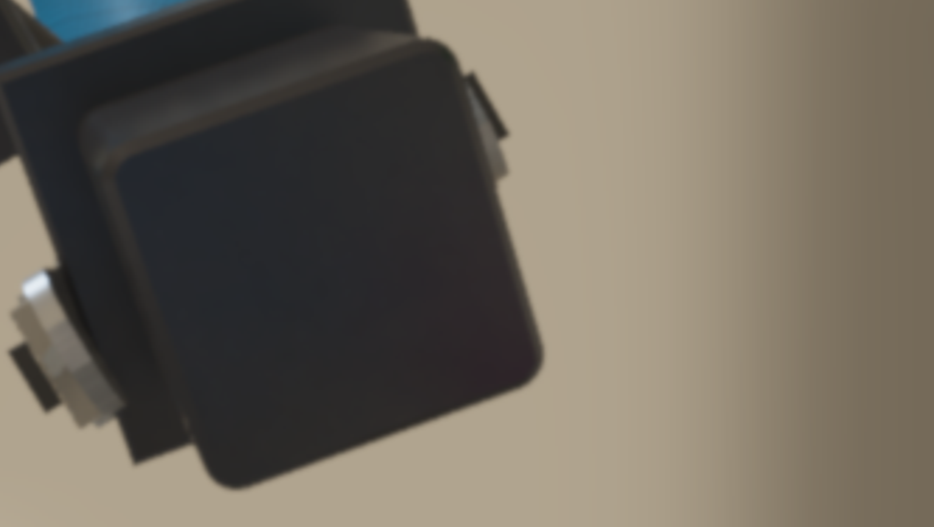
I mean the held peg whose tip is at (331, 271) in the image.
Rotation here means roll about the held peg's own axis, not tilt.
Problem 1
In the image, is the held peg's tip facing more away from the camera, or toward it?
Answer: toward

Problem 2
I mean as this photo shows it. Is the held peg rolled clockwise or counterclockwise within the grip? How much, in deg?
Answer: clockwise, 12°
